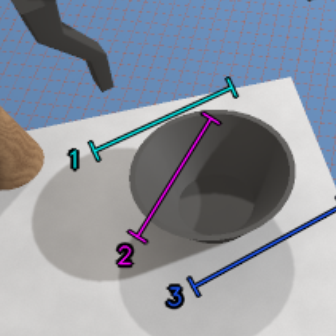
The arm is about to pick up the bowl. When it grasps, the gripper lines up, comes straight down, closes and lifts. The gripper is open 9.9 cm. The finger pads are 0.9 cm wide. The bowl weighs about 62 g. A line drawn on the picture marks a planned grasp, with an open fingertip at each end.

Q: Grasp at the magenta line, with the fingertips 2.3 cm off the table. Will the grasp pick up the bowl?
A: Yes.
